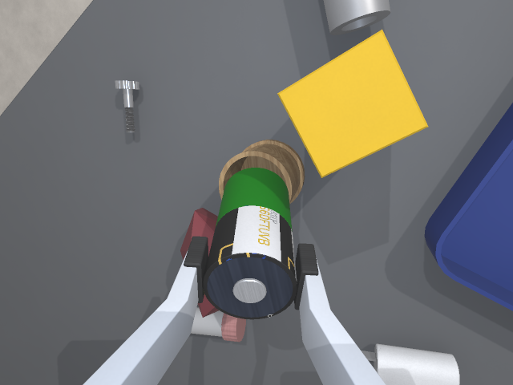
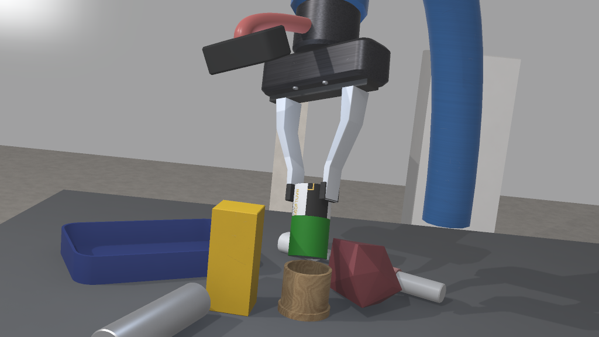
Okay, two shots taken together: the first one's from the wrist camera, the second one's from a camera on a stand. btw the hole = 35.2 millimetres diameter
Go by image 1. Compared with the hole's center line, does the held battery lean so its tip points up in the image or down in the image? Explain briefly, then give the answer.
Tip at (256, 196)
50 mm back along its center line: (251, 266)
If it were straight, that would be at (220, 232)
The difference has a component of 34.7 px down in the image
At about 2.49 px/mm, that's 34.7 / 2.49 = 13.9 mm
Its back end leans asin(13.9 / 50) = 16° that way, so its tip points up in the image
So: up
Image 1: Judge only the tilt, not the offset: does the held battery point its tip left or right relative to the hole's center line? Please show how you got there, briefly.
Tip at (256, 196)
50 mm back along its center line: (251, 266)
If it were straight, that would be at (220, 232)
The difference has a component of 27.9 px right
At about 2.59 px/mm, that's 27.9 / 2.59 = 10.8 mm
Its back end leans asin(10.8 / 50) = 12° that way, so its tip points left
So: left
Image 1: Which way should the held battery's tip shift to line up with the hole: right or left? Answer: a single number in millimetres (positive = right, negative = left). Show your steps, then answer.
Tip at (256, 196), hole at (254, 188)
Gap along the axis ≈ 7.5 mm
Pushed straight in, it lands at (259, 192)
Its miss has a component of 5.7 px right
Scale that way ≈ 1.83 px/mm
Offset = 5.7 / 1.83 = 3.1 mm
So: -3.1
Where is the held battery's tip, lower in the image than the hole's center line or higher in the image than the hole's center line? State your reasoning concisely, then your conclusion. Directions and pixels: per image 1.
Tip at (256, 196), hole at (254, 188)
Gap along the axis ≈ 7.5 mm
Pushed straight in, it lands at (259, 192)
Its miss has a component of 3.2 px down in the image
Scale that way ≈ 1.82 px/mm
Offset = 3.2 / 1.82 = 1.8 mm
So: lower
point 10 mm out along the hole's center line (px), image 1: (248, 193)
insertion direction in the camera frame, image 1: [0.26, -0.25, 0.93]
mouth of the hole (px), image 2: (308, 267)
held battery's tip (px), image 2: (307, 257)
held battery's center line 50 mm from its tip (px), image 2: (312, 198)
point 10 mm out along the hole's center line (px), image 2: (309, 256)
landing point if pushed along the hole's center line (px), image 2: (306, 266)
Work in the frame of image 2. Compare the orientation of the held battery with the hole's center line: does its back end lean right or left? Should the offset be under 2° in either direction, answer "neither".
neither
